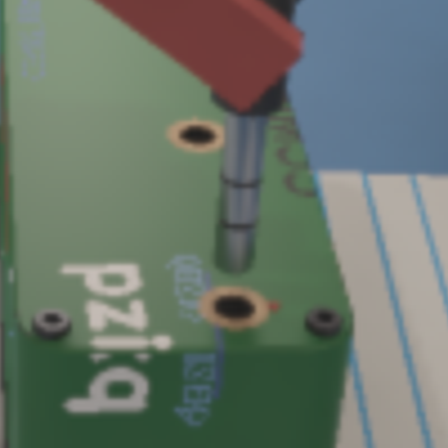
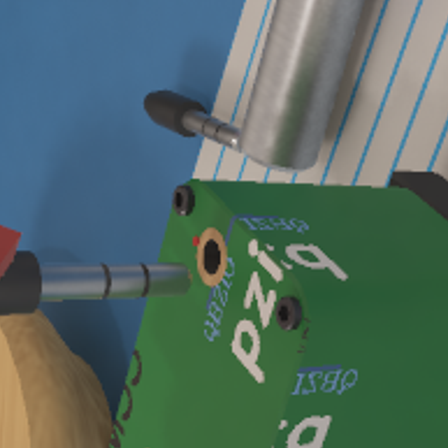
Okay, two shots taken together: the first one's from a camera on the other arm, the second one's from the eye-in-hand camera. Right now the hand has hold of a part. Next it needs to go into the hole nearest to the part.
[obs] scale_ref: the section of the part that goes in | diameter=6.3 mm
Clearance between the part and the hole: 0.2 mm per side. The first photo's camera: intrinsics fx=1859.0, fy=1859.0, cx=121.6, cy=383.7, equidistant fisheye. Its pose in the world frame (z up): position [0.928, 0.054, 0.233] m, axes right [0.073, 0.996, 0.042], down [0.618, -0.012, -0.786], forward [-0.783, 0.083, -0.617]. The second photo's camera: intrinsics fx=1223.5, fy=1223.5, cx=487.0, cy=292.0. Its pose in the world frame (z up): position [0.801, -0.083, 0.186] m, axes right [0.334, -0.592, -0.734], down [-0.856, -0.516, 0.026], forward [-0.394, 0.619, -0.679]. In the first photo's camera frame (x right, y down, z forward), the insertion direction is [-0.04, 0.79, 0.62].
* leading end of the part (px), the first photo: [232, 267]
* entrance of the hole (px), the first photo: [233, 307]
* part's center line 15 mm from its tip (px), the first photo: [240, 185]
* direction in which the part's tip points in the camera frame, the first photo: [-0.04, 0.79, 0.62]
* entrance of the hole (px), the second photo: [211, 257]
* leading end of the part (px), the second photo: [185, 279]
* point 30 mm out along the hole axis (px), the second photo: [57, 258]
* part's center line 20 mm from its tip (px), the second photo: [84, 281]
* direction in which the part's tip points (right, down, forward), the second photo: [0.73, -0.03, 0.68]
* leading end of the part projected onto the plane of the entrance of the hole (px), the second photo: [205, 278]
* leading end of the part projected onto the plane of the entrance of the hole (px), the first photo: [230, 289]
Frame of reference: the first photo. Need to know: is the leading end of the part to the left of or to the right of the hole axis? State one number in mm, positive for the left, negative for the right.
1
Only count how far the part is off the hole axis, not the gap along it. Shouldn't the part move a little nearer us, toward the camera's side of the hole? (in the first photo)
Yes
